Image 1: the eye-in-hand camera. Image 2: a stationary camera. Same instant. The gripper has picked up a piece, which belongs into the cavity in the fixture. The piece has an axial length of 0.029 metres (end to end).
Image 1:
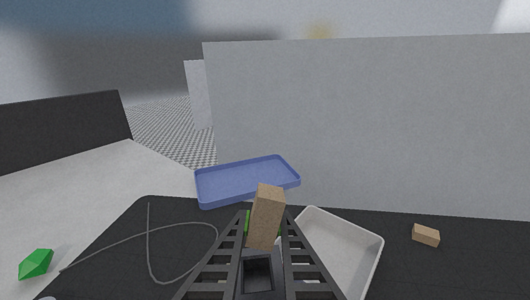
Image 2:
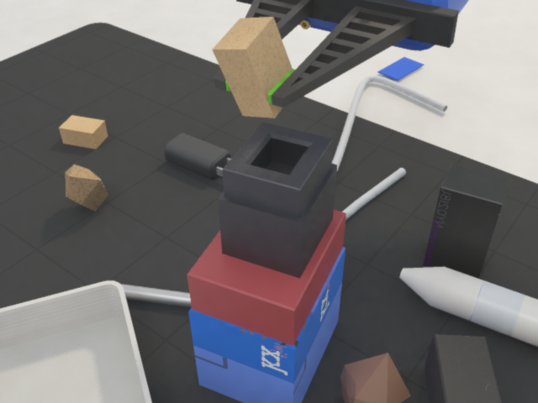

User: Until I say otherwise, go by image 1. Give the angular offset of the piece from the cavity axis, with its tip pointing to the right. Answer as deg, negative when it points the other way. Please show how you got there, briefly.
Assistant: Tip at [258, 238]
20 mm back along its center line: [267, 207]
If it were straight, that would be at [257, 211]
The difference has a component of 9.9 px to the right
At about 1.85 px/mm, that's 9.9 / 1.85 = 5.4 mm
Its upper end leans asin(5.4 / 20) = 16° that way, so its tip points to the left
=> -16
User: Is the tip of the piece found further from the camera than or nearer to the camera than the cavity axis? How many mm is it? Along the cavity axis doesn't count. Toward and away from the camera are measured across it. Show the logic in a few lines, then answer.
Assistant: Image 1: tip at [258, 238], cavity at [256, 272]
Image 2: tip at [270, 100], cavity at [279, 152]
Let g be the gap along the axis, d the offset away from image 1's camera, and s the offset to the right in image 1
s ≈ 2.2 mm
In image 1 it looks 16.9 mm out along the axis: 0.56 g + 0.83 d - 0.01 s = 16.9
In image 2 it looks 19.5 mm out along the axis: 0.81 g - 0.53 d + 0.24 s = 19.5
Solving: g = 25.5 mm, d = 3.2 mm
=> Further, 3.2 mm
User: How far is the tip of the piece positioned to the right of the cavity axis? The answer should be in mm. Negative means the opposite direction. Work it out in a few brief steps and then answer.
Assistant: Tip at [258, 238], cavity at [256, 272]
Gap along the axis ≈ 25.3 mm
Pushed straight in, it lands at [260, 267]
Its miss has a component of 3.5 px to the right
Scale that way ≈ 1.63 px/mm
Offset = 3.5 / 1.63 = 2.1 mm
=> 2.1
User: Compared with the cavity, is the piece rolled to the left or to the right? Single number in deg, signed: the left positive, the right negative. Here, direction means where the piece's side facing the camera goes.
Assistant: 7
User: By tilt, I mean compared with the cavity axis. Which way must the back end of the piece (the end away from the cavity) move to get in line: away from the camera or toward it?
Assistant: Toward it
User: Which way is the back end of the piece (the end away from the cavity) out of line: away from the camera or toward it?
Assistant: Away from the camera
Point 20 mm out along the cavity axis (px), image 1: [255, 249]
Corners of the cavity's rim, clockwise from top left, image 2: [271, 134], [308, 143], [288, 172], [249, 162]
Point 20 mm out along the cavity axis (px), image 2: [279, 110]
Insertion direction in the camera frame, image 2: [0.01, 0.77, 0.64]
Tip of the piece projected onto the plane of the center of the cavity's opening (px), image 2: [271, 155]
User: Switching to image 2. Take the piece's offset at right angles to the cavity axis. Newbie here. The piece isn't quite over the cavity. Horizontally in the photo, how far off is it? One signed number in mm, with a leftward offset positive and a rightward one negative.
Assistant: +3.3 mm
